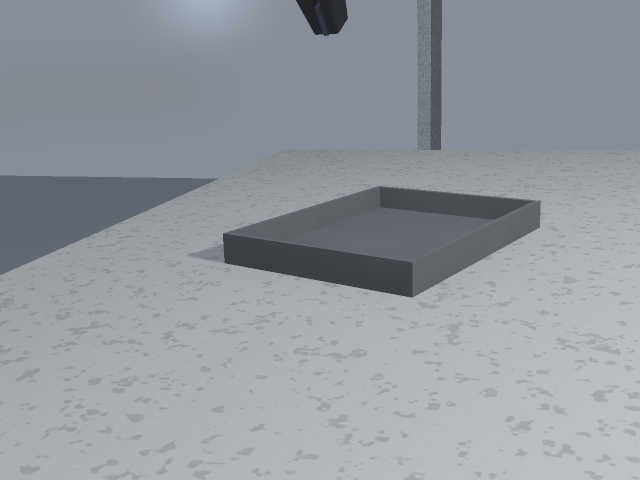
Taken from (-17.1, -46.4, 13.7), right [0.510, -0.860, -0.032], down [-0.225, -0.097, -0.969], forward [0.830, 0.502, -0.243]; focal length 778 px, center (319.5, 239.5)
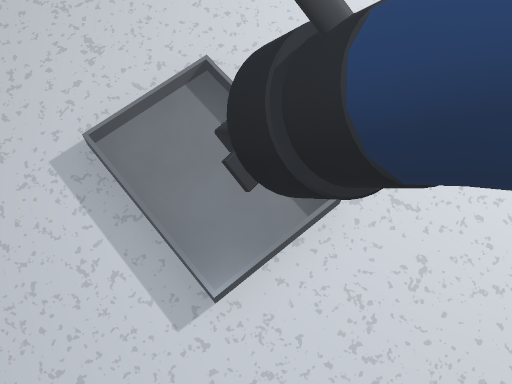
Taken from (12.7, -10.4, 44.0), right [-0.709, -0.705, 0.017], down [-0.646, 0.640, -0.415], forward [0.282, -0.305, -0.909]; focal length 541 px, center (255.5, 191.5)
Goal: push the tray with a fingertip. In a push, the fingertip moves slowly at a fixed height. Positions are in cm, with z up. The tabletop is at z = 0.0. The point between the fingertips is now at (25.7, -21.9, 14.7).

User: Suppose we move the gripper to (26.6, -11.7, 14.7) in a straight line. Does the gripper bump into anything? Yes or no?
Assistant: No
